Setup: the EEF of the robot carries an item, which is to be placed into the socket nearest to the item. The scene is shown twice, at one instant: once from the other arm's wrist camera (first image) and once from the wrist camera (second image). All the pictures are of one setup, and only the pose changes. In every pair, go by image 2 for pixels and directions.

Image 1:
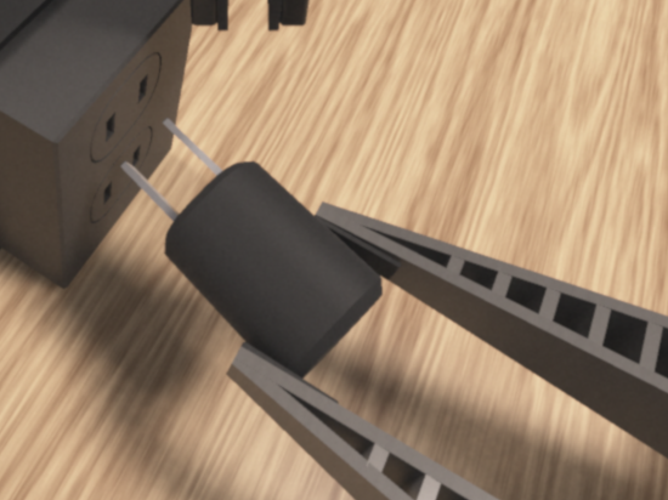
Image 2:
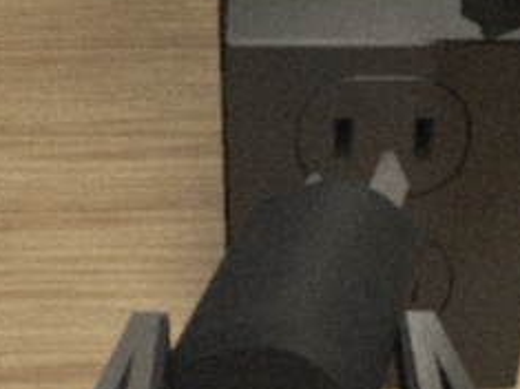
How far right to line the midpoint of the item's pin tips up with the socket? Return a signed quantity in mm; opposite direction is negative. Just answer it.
4.4
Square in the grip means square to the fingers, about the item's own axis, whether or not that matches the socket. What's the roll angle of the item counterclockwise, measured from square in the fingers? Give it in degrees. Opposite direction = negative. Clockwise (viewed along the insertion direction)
27
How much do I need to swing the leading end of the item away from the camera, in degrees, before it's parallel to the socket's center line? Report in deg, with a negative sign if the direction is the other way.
-3

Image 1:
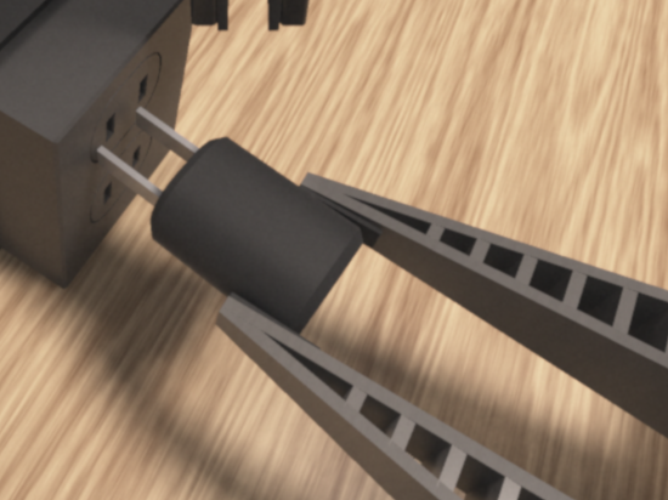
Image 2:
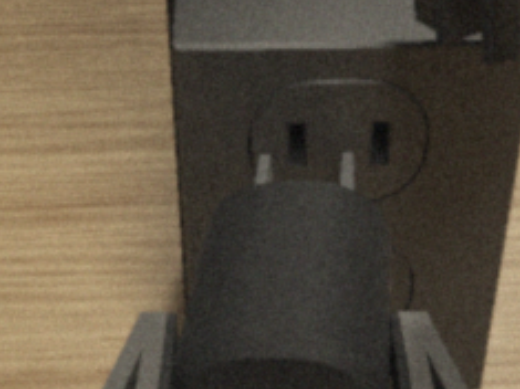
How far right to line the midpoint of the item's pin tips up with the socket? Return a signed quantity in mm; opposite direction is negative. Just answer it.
5.1
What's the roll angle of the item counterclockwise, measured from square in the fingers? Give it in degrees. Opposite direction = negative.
5
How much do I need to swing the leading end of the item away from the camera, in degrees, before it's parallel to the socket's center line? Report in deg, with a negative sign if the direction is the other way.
-2

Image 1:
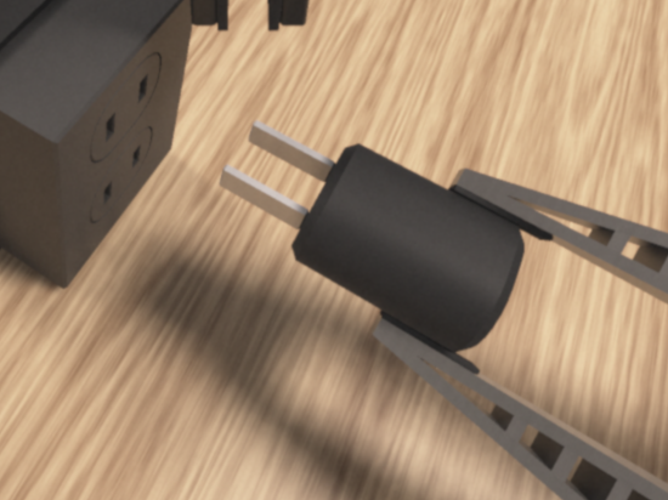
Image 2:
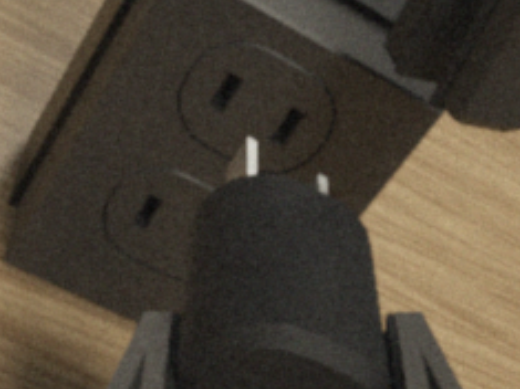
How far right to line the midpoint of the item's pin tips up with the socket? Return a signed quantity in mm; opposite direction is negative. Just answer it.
-3.3
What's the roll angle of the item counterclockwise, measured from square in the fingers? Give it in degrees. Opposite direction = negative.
-31
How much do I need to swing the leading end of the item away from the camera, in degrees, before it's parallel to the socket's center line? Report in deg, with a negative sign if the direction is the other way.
0

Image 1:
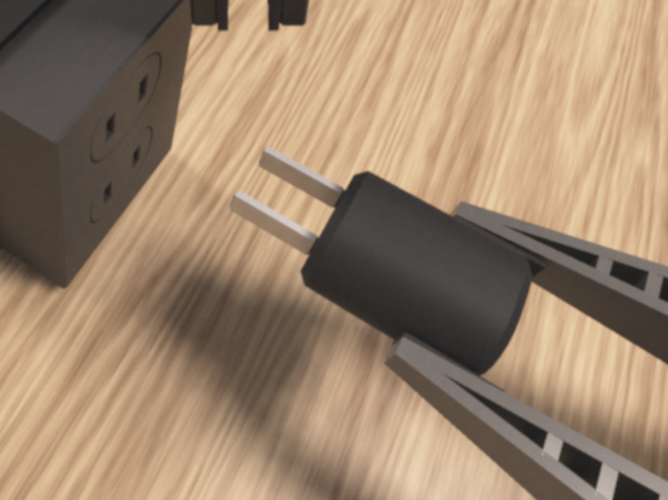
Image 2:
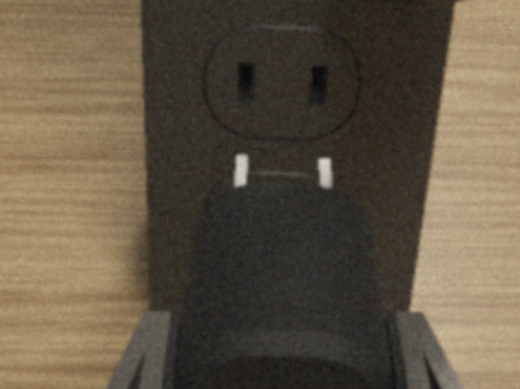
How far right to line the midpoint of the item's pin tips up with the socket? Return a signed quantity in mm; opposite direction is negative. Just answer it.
0.2
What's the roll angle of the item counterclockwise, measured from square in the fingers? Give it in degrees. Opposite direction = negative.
-2
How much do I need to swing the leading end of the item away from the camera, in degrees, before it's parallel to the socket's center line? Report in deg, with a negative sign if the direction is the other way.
0

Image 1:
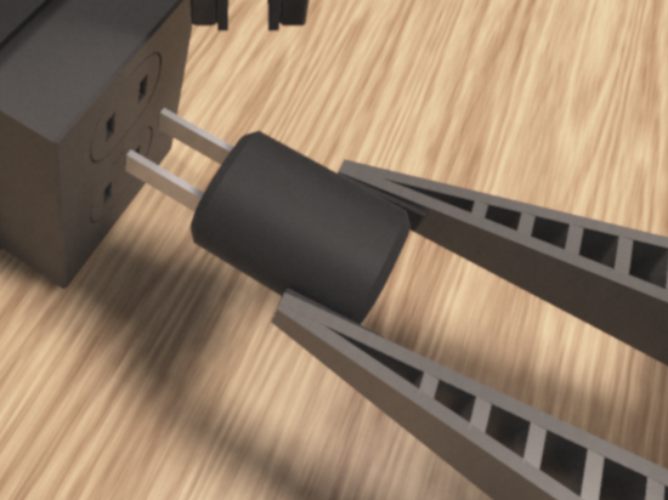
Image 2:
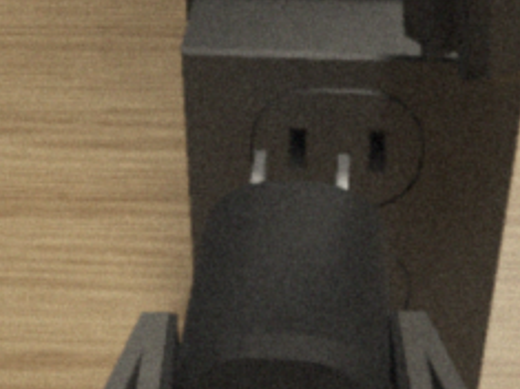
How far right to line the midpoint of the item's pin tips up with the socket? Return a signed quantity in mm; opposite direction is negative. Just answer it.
5.3
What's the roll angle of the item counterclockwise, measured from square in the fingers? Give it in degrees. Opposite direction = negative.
0
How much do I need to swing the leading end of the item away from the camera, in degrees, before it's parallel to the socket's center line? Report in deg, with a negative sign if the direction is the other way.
0
